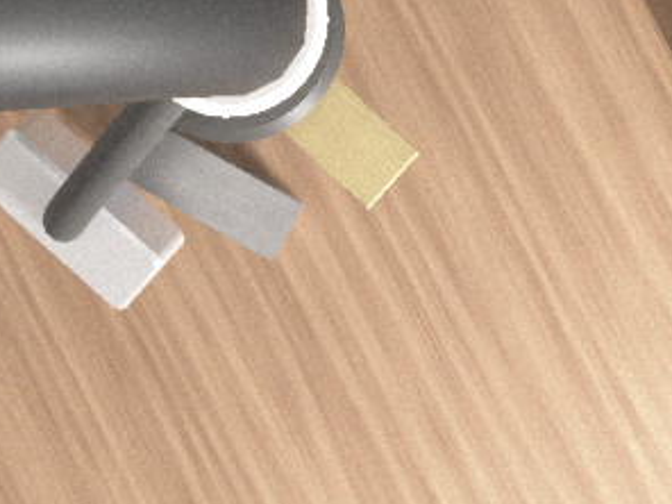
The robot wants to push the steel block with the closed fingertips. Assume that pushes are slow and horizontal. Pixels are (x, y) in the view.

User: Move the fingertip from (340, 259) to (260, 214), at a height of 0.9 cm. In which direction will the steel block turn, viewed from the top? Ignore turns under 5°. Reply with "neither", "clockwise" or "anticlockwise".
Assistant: neither
